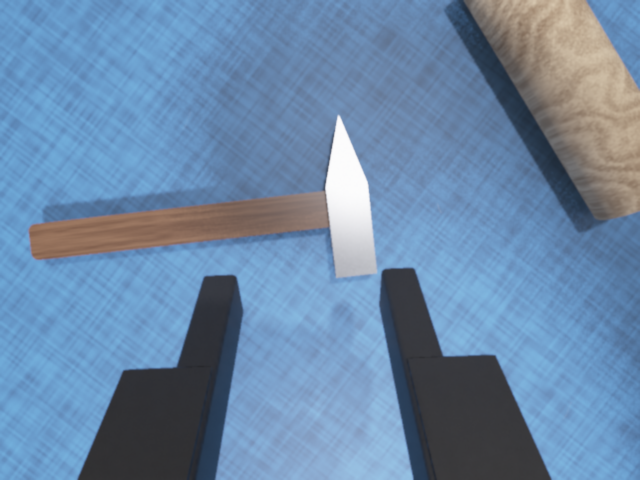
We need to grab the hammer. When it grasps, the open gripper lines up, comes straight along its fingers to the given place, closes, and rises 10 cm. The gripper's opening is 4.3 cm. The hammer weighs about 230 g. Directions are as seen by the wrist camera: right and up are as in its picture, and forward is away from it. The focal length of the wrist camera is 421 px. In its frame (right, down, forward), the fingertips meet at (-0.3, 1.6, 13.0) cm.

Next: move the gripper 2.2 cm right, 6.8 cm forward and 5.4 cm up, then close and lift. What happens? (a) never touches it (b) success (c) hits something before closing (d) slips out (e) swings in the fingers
a

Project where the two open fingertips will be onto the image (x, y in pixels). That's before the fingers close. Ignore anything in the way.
(315, 160) and (406, 157)

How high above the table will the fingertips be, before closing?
3.0 cm

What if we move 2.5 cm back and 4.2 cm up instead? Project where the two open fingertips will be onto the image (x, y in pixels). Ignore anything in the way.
(221, 139) and (394, 133)

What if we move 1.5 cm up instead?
(240, 244) and (379, 239)

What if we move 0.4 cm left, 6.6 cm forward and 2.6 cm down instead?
(258, 330) and (350, 326)

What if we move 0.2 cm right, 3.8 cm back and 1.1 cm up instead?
(214, 263) and (411, 256)

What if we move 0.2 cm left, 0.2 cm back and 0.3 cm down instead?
(232, 305) and (373, 299)

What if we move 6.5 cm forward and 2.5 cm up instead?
(267, 221) and (359, 217)

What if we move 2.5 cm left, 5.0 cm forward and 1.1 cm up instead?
(203, 252) and (304, 248)
